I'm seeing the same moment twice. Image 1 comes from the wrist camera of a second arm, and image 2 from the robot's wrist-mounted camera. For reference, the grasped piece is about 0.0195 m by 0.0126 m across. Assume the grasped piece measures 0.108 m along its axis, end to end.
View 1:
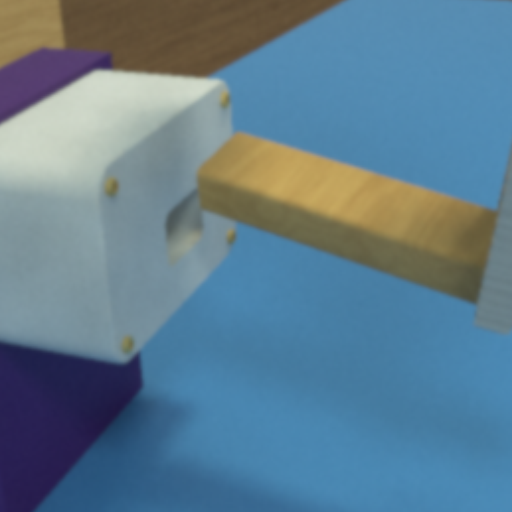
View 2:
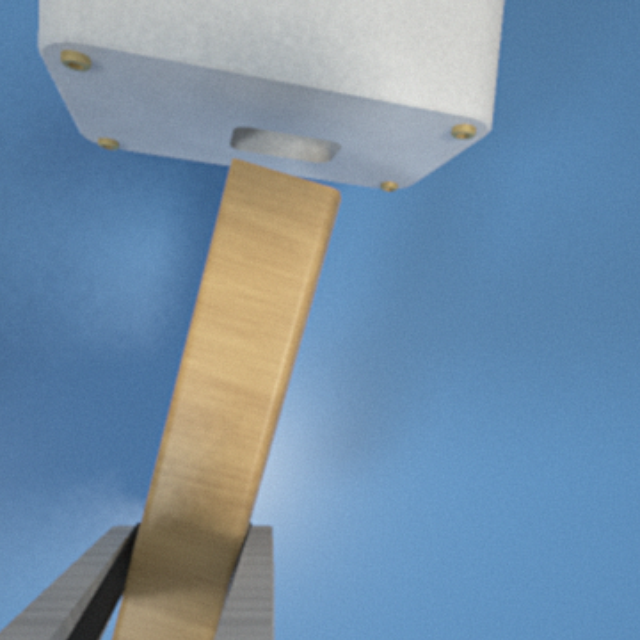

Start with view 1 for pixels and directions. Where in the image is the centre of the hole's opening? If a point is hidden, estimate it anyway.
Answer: (185, 226)

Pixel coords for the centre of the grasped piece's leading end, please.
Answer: (220, 170)

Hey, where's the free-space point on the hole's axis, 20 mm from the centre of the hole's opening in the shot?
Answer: (257, 236)

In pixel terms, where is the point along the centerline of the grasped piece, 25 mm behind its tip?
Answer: (308, 199)

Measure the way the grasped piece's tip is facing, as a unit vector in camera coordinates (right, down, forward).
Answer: [-0.84, -0.33, 0.43]

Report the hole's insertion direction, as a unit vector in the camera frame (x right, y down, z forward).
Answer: [-0.93, -0.15, 0.35]

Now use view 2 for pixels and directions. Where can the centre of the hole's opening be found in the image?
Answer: (284, 146)

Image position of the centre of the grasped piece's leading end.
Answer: (289, 181)

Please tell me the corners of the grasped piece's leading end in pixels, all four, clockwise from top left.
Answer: (230, 156), (340, 190), (341, 203), (242, 173)

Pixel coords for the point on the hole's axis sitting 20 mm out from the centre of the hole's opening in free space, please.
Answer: (278, 245)

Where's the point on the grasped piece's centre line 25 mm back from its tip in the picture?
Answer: (252, 316)

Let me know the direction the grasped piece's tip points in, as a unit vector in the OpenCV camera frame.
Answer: [0.28, -0.95, -0.16]

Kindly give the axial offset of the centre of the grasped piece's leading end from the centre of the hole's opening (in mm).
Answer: 11

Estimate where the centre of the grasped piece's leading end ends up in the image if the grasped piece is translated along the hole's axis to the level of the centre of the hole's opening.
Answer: (293, 115)

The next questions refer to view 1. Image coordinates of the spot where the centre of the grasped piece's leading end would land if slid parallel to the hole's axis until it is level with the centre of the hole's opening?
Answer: (178, 165)

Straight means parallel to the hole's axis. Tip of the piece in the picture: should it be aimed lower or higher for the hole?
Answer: lower

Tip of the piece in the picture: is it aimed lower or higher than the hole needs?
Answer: higher

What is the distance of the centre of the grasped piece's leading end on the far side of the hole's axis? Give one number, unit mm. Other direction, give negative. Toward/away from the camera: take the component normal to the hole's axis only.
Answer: -8

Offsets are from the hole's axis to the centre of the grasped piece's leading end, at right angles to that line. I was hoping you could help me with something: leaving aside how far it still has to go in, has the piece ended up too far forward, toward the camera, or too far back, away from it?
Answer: forward

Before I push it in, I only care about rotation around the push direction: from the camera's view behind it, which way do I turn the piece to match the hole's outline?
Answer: Clockwise

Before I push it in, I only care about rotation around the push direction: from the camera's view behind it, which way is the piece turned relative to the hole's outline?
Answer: Counterclockwise

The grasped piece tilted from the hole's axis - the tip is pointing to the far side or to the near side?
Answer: far side

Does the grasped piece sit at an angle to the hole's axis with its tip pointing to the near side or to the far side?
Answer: far side

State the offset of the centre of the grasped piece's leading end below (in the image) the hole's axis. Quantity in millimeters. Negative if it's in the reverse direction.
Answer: -15

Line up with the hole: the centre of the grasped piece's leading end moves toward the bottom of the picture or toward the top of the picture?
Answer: down
